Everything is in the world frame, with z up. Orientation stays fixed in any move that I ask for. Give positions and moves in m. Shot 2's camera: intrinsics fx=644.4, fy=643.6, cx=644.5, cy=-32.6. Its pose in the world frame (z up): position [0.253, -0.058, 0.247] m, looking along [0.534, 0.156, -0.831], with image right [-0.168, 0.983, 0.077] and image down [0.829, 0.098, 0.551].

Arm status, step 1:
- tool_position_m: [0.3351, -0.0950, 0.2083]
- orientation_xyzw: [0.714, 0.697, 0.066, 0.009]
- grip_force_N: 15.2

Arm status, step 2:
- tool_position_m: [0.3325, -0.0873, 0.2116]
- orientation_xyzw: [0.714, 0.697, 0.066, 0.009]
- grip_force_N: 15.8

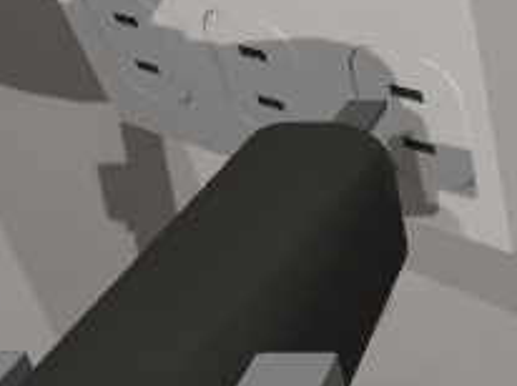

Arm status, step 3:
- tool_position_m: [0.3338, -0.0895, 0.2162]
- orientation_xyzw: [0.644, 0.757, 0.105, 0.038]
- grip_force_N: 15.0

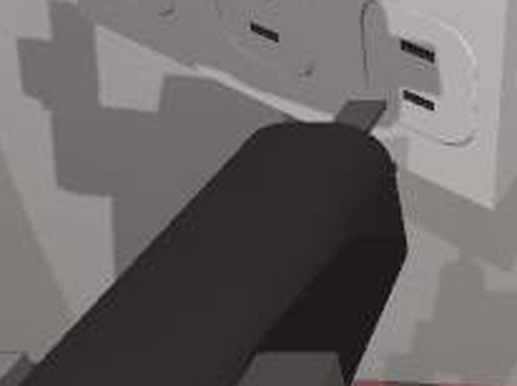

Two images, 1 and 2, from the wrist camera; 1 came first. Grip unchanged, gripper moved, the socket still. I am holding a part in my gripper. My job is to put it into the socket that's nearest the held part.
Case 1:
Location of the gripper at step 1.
[0.3351, -0.0950, 0.2083]
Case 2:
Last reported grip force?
15.0 N
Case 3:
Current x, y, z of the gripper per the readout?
[0.3338, -0.0895, 0.2162]
